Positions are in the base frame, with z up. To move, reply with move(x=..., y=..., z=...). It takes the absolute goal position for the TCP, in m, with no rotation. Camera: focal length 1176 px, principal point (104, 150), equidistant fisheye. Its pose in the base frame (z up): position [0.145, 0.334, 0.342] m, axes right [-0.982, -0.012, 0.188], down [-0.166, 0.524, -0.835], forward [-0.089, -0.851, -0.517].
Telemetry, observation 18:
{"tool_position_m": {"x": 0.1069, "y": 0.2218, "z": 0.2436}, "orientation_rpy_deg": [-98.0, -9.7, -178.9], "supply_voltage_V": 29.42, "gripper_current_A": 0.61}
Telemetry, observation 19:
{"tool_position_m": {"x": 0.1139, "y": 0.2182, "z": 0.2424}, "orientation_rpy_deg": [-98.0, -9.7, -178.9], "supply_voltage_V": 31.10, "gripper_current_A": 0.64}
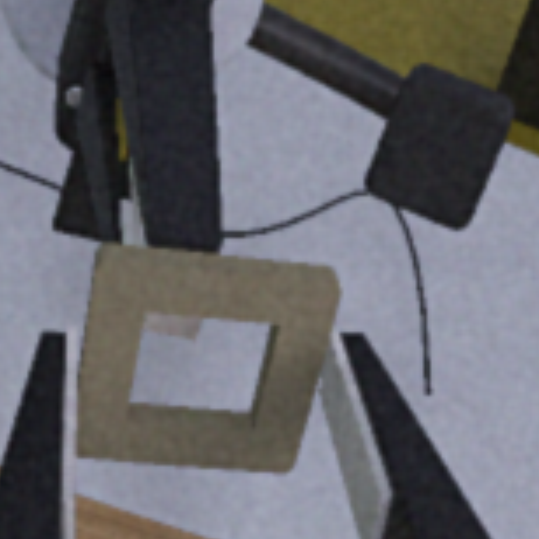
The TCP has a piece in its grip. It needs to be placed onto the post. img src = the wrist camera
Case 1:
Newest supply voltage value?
31.10 V
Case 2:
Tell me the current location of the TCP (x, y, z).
{"x": 0.1139, "y": 0.2182, "z": 0.2424}
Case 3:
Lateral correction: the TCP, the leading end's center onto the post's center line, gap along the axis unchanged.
move(x=0.1164, y=0.2181, z=0.2429)
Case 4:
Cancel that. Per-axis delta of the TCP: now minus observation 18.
{"x": 0.0070, "y": -0.0036, "z": -0.0012}
